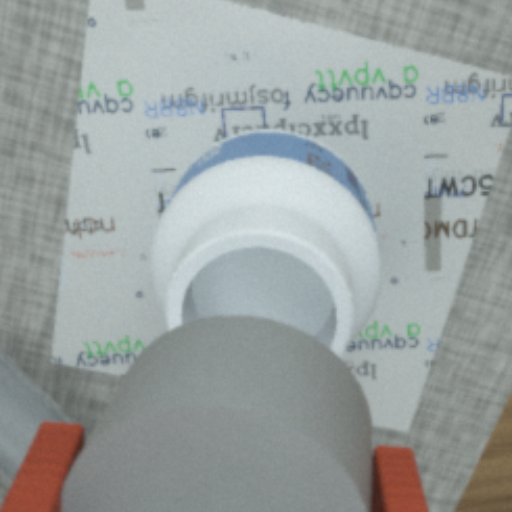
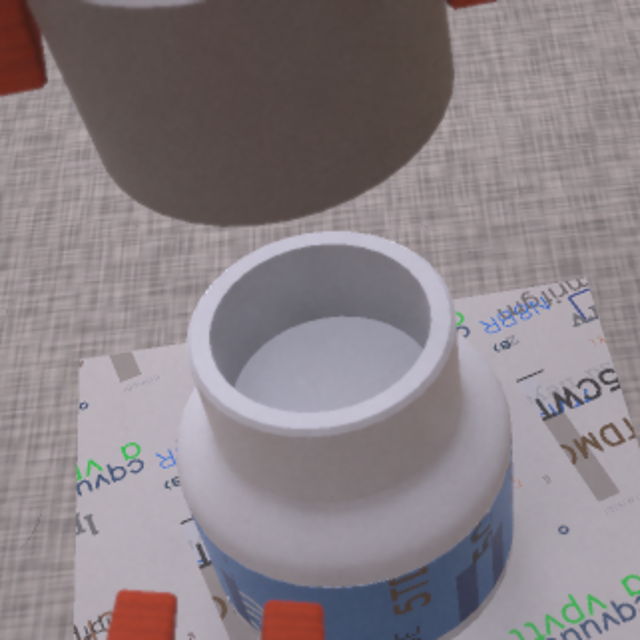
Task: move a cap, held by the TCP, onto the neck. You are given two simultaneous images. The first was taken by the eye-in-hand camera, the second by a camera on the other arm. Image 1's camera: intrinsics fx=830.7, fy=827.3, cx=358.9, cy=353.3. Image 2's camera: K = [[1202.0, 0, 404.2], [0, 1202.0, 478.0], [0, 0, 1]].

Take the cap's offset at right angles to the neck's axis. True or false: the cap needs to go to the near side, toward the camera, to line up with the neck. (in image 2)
False
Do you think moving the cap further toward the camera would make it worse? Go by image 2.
Yes
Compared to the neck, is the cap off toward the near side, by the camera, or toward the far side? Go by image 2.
Toward the near side, 1.4 mm.
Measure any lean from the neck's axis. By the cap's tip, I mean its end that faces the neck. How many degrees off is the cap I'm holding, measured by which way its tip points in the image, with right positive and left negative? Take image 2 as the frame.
4°
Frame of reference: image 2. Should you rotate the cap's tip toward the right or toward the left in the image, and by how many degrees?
Toward the left, 4°
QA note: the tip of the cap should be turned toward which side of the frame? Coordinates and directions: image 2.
Left
